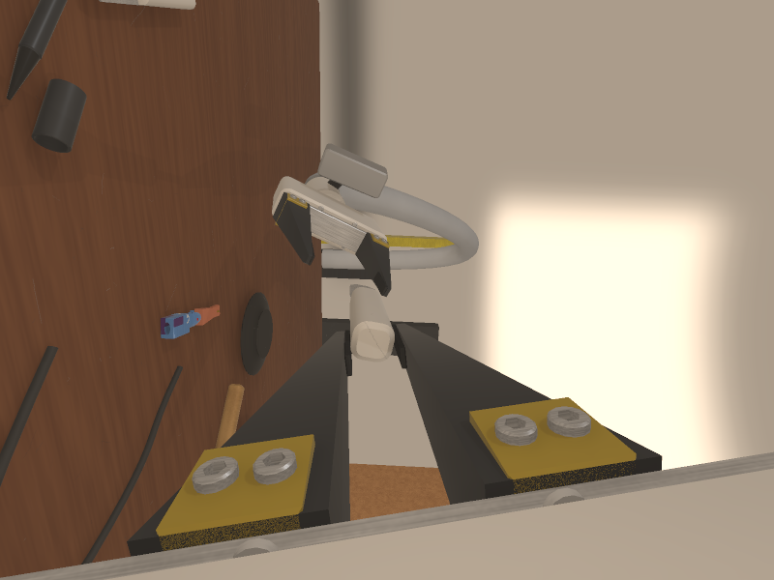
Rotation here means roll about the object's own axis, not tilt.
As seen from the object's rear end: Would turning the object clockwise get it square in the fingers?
no

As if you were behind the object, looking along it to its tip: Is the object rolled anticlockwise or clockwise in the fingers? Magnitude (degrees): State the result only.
clockwise, 18°

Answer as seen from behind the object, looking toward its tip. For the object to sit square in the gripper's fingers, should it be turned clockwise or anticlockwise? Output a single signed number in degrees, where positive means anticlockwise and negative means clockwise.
18
